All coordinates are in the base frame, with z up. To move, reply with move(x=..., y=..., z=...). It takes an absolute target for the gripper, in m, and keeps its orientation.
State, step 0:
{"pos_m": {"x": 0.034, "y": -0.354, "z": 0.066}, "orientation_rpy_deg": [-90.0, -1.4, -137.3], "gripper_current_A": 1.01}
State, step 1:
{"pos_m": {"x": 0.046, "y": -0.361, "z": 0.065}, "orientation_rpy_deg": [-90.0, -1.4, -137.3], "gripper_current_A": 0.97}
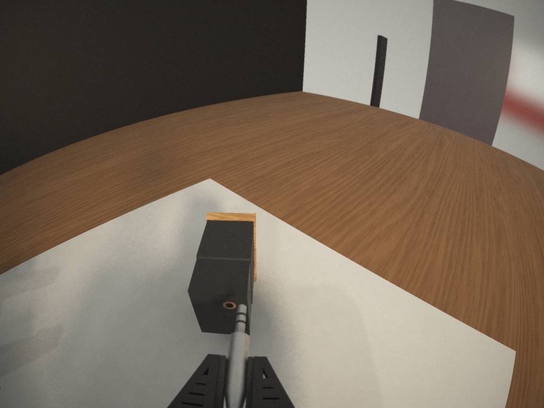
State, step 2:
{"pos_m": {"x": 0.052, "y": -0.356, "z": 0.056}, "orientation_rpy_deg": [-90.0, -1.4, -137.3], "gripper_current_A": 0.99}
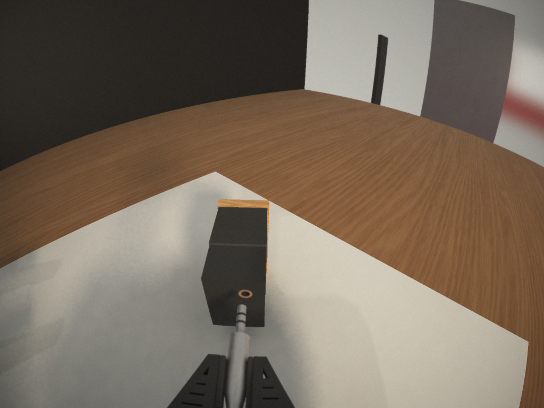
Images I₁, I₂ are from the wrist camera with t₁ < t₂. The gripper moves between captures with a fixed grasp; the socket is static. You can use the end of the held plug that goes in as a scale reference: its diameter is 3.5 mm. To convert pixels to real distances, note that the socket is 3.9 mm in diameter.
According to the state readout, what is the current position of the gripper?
{"x": 0.052, "y": -0.356, "z": 0.056}
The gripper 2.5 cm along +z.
move(x=0.052, y=-0.356, z=0.081)
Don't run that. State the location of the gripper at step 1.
{"x": 0.046, "y": -0.361, "z": 0.065}
